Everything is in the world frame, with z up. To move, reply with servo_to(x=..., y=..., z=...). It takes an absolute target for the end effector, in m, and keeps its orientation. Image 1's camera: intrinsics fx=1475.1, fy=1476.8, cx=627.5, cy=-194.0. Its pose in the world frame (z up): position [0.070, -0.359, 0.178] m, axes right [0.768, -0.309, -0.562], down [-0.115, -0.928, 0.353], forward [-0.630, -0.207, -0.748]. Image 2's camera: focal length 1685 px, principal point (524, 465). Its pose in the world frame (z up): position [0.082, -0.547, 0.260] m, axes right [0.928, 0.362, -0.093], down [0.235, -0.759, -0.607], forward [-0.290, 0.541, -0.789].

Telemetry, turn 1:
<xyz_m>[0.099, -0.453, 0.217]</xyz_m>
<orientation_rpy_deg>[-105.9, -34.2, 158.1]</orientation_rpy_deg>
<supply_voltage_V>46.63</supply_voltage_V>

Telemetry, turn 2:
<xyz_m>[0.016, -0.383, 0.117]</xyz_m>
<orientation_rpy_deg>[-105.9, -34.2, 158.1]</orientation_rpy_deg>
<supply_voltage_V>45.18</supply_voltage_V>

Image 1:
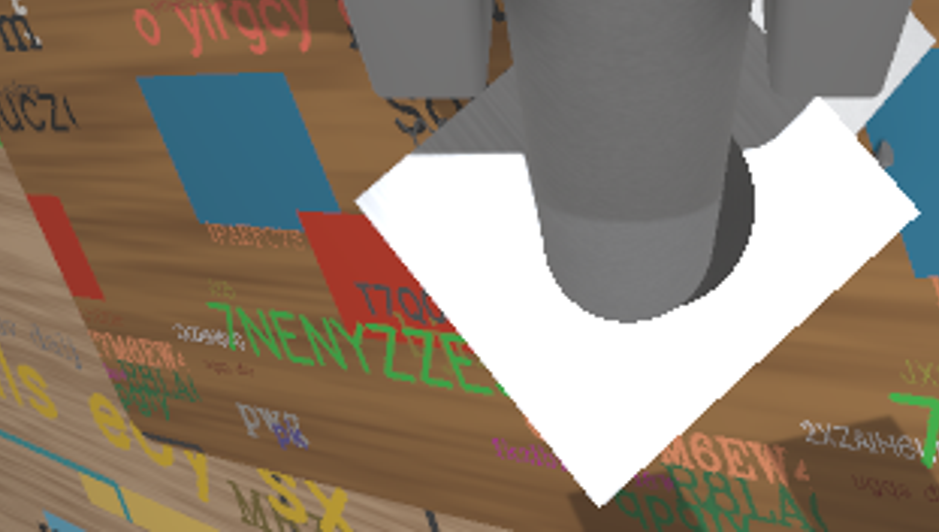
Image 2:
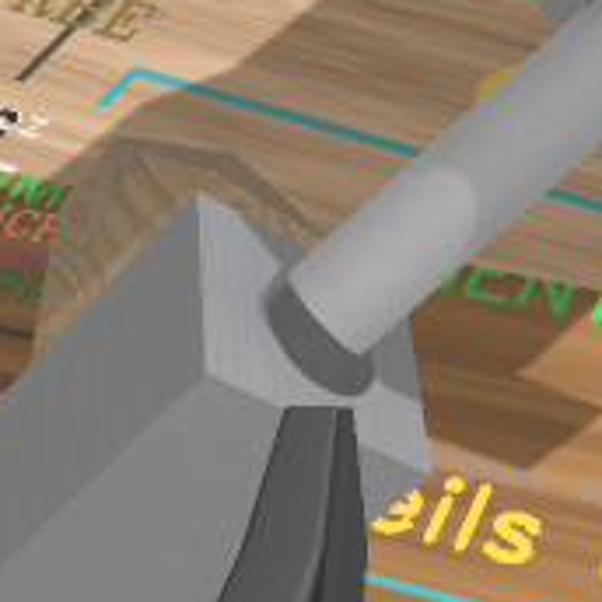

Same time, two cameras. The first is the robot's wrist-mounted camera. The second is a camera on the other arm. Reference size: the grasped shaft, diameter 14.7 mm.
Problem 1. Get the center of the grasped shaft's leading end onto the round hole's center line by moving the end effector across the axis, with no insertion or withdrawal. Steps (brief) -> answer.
Now at [0.016, -0.383, 0.117]
Move by [0.002, 0.001, -0.002]
x: 0.016 + 0.002 = 0.018
y: -0.383 + 0.001 = -0.382
z: 0.117 - 0.002 = 0.115
Final answer: servo_to(x=0.018, y=-0.382, z=0.115)

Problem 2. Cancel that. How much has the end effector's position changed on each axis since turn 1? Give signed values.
[-0.083, 0.070, -0.100]
